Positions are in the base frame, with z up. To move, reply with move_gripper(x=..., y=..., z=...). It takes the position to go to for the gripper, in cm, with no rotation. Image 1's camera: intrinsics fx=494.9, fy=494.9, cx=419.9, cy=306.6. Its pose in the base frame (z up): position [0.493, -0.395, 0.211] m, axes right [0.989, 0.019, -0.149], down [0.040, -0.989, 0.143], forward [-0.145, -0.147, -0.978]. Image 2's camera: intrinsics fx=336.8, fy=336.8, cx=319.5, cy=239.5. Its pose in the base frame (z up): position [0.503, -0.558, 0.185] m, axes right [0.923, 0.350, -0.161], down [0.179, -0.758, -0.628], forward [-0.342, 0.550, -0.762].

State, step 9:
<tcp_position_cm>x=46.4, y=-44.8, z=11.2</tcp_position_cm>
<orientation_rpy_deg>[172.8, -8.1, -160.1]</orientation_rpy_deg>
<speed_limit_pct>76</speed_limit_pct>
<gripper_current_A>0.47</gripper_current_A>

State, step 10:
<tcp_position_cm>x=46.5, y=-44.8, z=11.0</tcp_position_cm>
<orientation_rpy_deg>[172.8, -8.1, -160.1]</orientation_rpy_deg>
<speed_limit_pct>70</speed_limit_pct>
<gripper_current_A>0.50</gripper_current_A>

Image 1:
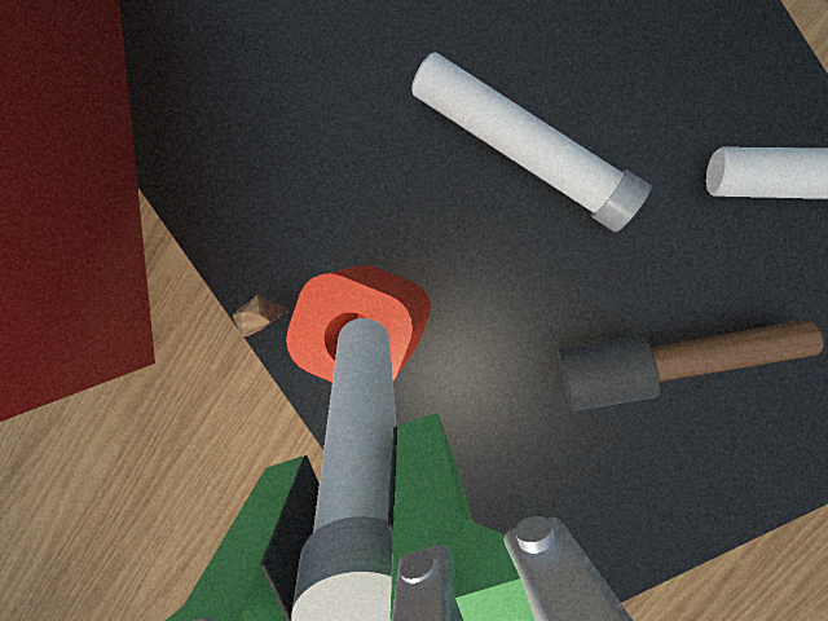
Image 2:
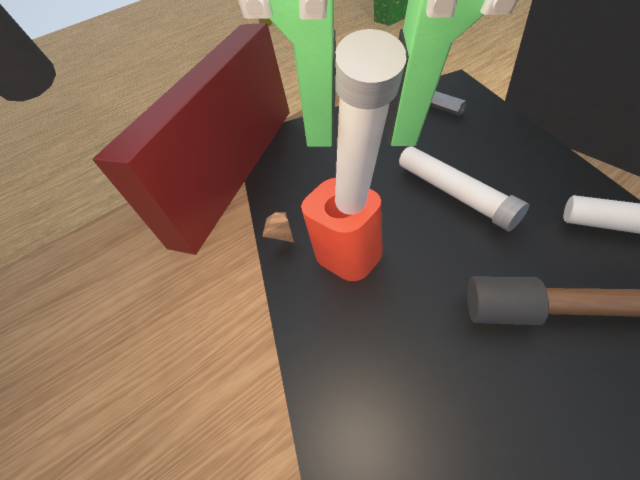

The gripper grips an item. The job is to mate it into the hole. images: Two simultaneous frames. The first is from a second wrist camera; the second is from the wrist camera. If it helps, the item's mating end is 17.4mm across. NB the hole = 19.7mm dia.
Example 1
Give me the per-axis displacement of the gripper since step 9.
x=0.1, y=0.0, z=-0.2
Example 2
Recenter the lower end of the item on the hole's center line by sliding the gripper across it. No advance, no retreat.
move_gripper(x=46.0, y=-44.9, z=11.0)
